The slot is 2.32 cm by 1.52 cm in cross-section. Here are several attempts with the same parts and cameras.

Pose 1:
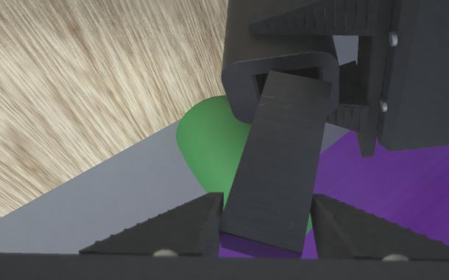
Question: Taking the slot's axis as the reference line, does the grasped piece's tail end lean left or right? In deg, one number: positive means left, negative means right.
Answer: 15
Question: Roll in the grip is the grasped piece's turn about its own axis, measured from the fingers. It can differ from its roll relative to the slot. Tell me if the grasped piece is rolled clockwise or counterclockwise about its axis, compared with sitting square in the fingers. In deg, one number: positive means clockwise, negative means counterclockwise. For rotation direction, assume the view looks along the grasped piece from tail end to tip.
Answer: 0
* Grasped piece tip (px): x=298, y=88

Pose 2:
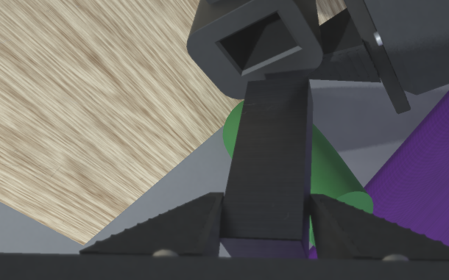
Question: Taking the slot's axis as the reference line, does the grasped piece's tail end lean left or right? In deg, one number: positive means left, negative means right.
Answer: 5
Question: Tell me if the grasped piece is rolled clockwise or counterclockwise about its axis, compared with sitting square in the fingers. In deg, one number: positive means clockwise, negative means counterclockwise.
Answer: -14
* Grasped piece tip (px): x=281, y=91

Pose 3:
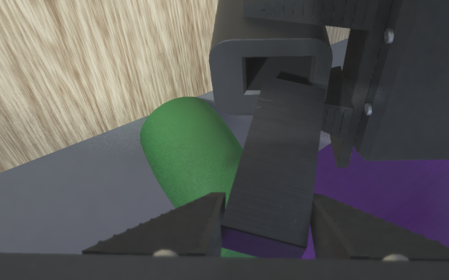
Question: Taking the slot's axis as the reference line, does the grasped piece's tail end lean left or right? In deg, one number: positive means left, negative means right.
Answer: 12
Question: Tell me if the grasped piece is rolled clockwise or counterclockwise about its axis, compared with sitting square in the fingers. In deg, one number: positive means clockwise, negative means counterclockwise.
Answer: 5
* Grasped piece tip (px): x=291, y=95

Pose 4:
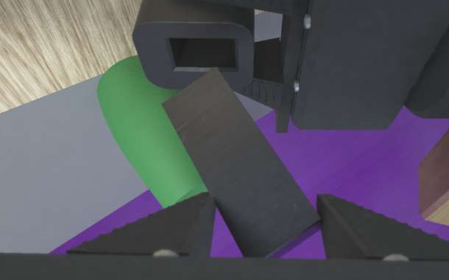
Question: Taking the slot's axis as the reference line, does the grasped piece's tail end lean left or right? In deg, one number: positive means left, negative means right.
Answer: -31
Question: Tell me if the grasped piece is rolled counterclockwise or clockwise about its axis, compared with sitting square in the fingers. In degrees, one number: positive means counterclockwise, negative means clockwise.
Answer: 18
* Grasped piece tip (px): x=196, y=93

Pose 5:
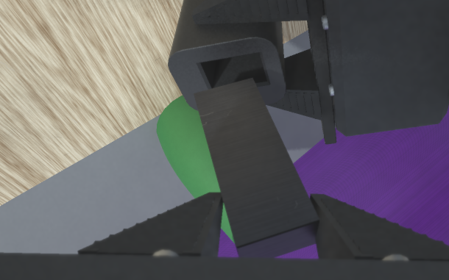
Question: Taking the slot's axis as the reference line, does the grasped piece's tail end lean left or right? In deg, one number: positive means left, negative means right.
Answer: -17
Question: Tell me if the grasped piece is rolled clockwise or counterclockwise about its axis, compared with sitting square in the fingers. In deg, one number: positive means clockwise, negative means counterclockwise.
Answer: -6
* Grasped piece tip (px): x=225, y=98

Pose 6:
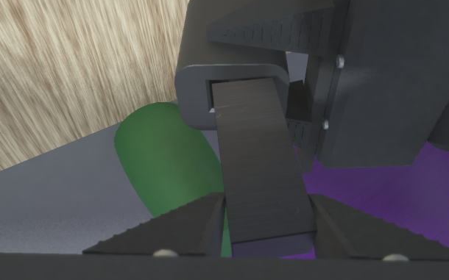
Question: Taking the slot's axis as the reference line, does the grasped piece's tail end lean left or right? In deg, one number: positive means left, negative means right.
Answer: -7
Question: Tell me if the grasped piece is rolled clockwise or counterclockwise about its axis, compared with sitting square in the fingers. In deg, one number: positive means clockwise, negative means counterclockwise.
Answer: 0
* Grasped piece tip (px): x=242, y=93

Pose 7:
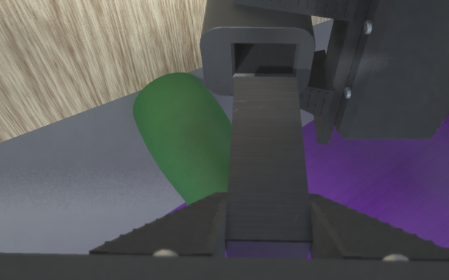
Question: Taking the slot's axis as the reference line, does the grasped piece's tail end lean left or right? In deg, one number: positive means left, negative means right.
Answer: 0
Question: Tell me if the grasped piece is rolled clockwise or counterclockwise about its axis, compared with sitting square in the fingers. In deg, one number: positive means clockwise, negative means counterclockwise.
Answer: 0
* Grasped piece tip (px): x=265, y=89

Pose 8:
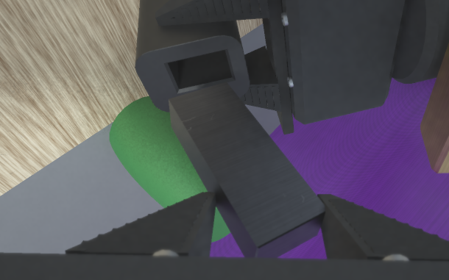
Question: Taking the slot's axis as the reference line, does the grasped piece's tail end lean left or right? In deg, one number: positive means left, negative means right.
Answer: -21
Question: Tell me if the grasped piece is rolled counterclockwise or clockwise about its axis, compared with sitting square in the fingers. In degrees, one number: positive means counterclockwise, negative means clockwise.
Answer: -5
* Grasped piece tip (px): x=198, y=103
